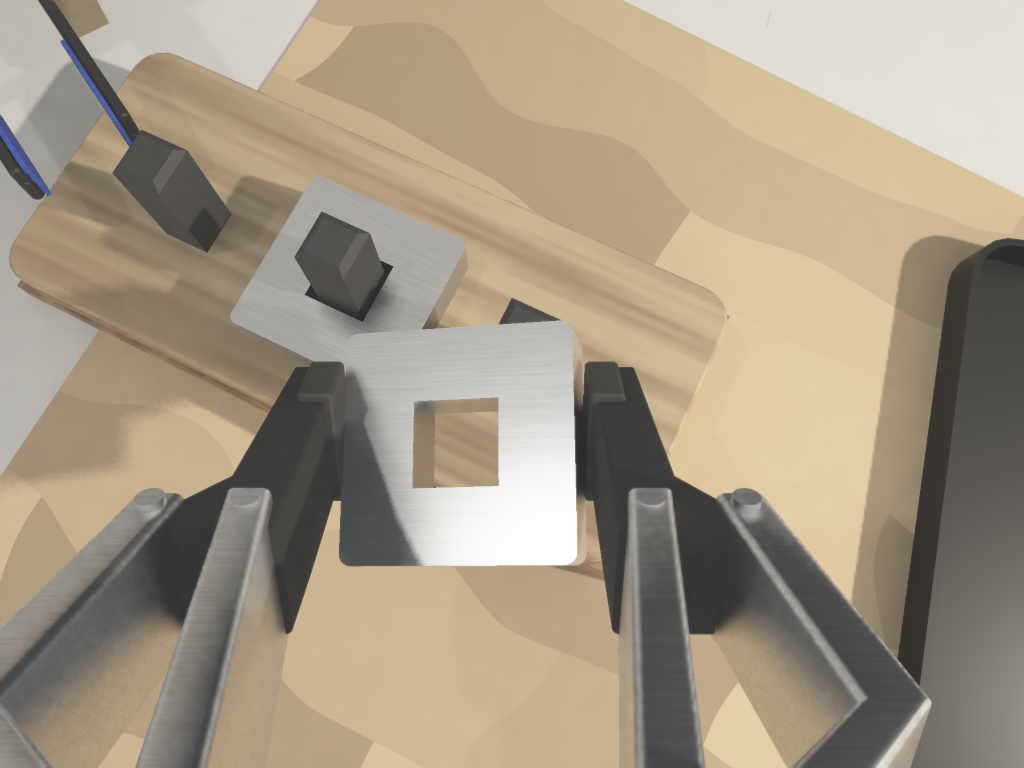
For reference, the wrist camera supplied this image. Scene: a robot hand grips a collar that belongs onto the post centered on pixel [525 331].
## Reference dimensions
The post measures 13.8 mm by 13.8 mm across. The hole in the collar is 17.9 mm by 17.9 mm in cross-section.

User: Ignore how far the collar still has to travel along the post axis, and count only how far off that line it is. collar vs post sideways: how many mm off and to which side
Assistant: 11.5 mm, left
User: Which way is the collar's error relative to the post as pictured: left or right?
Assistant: Left
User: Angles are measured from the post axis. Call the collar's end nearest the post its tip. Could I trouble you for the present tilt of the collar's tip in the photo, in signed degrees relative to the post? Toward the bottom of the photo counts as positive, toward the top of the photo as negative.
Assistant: -3°
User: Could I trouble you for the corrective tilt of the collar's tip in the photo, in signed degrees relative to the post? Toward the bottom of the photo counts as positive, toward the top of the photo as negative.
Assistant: +3°
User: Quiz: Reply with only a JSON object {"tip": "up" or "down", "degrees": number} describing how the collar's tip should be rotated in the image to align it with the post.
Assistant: {"tip": "down", "degrees": 3}
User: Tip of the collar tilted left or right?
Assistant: Right
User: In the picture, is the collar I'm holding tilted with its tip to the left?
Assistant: No
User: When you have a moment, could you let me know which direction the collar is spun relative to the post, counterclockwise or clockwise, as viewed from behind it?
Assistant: Counterclockwise
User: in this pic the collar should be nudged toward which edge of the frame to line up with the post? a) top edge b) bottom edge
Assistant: a
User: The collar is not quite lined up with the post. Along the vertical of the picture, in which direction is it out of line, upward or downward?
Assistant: Downward
